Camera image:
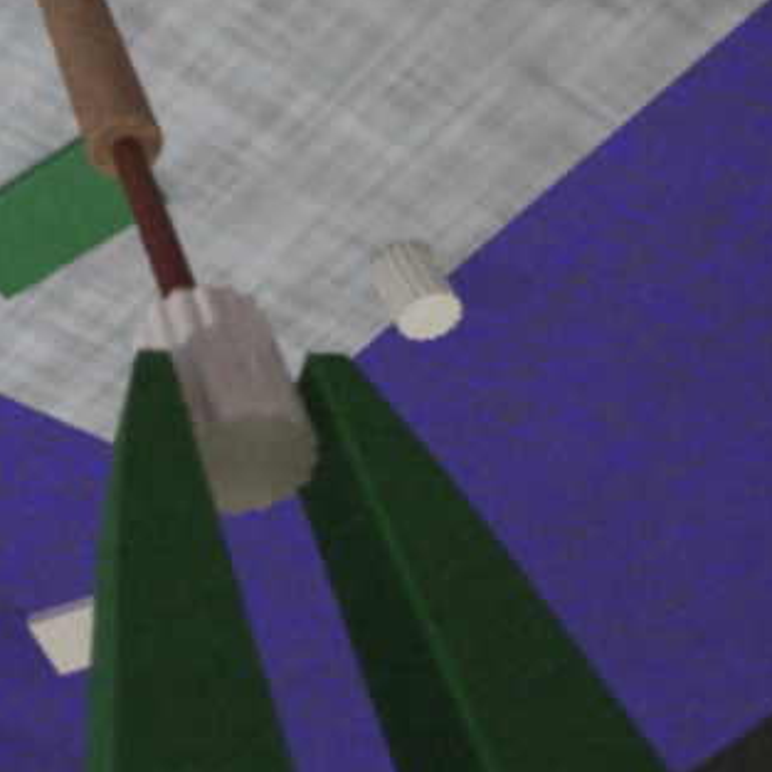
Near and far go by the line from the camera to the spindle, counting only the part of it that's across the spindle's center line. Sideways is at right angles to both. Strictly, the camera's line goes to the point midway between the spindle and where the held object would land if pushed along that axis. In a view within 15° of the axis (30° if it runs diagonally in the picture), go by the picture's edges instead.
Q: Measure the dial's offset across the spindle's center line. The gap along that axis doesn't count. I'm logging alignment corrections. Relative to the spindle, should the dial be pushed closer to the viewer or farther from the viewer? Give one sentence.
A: It should be pushed farther from the viewer.
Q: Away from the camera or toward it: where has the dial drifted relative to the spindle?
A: Toward it
